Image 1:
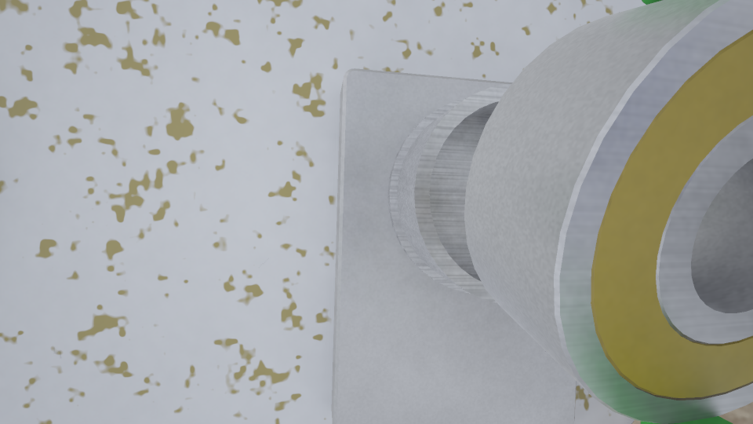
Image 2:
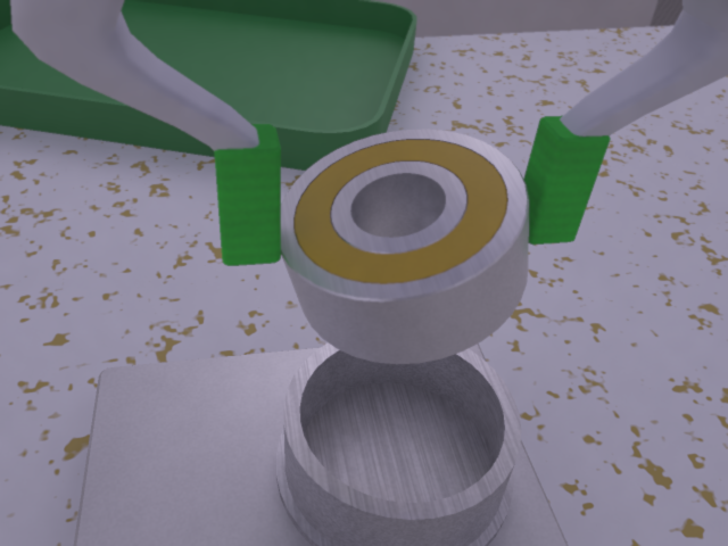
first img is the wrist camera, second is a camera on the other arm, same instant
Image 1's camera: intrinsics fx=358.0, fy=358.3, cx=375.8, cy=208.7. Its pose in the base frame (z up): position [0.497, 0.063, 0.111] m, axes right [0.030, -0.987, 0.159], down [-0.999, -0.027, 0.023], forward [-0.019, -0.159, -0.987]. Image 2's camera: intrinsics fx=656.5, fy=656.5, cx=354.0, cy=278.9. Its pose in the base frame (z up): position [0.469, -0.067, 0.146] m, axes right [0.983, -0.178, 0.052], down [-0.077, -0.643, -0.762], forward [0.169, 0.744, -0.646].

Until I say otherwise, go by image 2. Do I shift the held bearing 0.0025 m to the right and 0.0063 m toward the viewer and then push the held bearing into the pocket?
Not yet. Swing the held bearing's rear end 12 deg to the right and 9 deg away from the viewer, pivoting on its leading end. Then make that move, and push it straight in.
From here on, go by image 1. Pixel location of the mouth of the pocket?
[521, 195]
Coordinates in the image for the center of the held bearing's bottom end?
[613, 191]
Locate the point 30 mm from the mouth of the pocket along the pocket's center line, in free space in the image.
[636, 191]
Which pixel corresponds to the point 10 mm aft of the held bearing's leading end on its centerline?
[691, 212]
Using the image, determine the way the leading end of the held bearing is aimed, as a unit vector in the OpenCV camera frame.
[-0.22, -0.28, 0.94]
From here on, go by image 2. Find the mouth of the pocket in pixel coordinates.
[402, 410]
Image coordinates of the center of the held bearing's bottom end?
[409, 269]
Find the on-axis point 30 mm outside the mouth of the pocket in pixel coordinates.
[418, 306]
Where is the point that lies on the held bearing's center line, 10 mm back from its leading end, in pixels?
[402, 231]
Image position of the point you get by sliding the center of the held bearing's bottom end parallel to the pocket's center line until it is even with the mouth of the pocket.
[393, 385]
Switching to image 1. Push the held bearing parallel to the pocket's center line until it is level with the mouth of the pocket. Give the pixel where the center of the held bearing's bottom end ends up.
[493, 195]
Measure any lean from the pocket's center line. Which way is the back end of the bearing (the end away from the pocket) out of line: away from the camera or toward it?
Away from the camera
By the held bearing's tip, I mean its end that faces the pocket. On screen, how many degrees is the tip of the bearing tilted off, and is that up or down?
15°, up
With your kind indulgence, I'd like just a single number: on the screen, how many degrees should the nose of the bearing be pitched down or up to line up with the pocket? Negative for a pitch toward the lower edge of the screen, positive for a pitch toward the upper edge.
-15°
